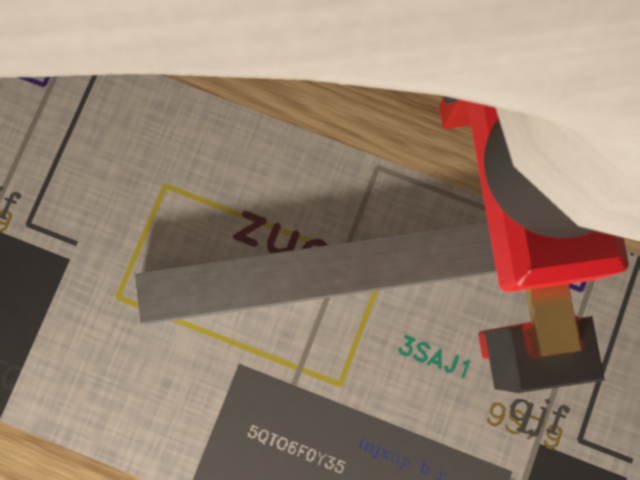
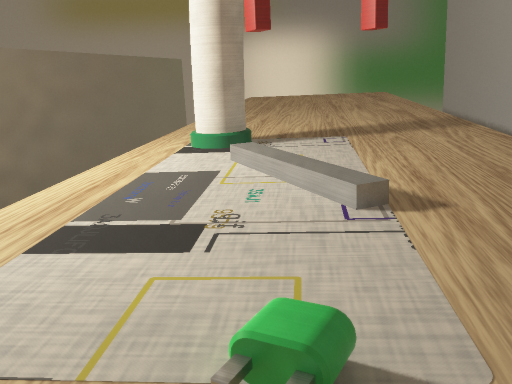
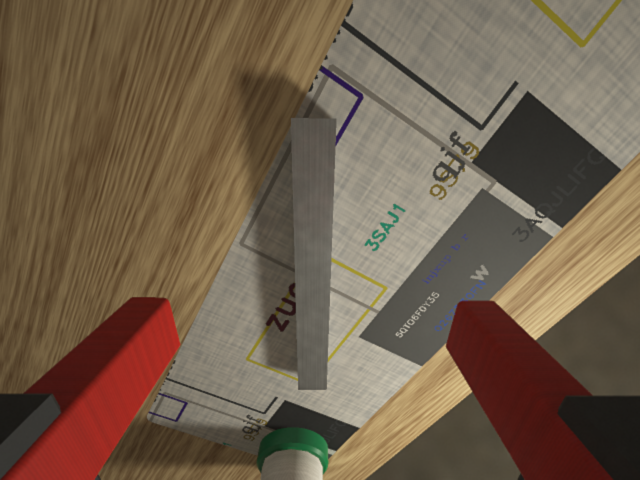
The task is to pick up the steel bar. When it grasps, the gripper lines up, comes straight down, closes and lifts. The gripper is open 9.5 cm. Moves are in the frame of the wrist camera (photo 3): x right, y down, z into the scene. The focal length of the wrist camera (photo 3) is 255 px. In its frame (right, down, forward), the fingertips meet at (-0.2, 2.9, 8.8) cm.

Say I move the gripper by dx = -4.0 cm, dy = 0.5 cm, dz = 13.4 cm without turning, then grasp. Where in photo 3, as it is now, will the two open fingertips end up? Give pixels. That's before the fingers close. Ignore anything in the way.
(217, 278) and (326, 279)

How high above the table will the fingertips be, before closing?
1.0 cm

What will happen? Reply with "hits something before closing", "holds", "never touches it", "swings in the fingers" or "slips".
hits something before closing

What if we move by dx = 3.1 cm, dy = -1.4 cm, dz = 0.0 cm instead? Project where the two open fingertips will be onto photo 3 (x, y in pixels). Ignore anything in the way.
(266, 283) and (539, 286)

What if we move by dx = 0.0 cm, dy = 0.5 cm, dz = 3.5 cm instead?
(217, 309) and (413, 310)

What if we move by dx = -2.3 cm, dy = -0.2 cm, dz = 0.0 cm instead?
(109, 316) and (385, 319)

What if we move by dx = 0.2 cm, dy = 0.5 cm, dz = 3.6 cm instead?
(222, 309) and (417, 311)

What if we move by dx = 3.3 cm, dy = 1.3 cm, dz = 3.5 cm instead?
(286, 326) and (481, 328)

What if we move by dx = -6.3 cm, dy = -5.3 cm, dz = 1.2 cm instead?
(32, 177) and (276, 182)
